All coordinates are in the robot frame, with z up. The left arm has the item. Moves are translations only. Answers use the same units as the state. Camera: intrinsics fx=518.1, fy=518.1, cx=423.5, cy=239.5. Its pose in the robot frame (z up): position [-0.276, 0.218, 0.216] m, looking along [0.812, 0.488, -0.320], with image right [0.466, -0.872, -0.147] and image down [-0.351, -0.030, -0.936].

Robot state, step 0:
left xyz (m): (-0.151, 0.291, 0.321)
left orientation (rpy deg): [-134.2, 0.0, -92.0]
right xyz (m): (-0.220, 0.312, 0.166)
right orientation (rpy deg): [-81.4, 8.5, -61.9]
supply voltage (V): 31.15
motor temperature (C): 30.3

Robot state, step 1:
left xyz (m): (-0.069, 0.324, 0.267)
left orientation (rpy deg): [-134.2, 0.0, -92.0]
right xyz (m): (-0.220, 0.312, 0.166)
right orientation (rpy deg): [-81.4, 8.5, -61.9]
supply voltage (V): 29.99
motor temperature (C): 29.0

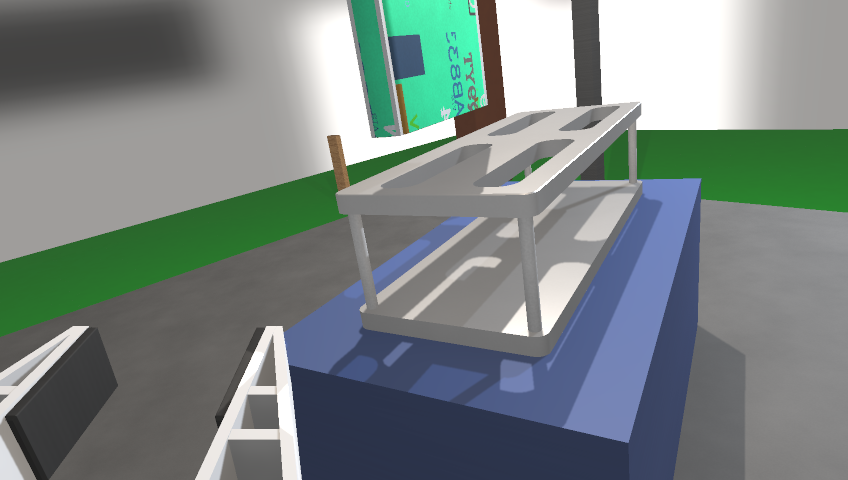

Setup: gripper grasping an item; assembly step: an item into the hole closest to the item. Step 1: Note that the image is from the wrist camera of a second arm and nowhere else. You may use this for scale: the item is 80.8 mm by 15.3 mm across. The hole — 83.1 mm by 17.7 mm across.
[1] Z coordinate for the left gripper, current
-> 0.267 m
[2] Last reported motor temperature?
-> 29.0 C
